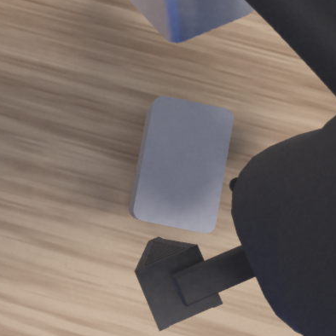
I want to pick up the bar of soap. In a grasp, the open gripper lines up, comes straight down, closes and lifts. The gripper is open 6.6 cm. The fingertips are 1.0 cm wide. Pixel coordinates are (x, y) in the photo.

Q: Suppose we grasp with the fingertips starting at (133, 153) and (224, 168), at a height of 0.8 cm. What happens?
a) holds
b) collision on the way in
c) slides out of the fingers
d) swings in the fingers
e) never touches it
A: a
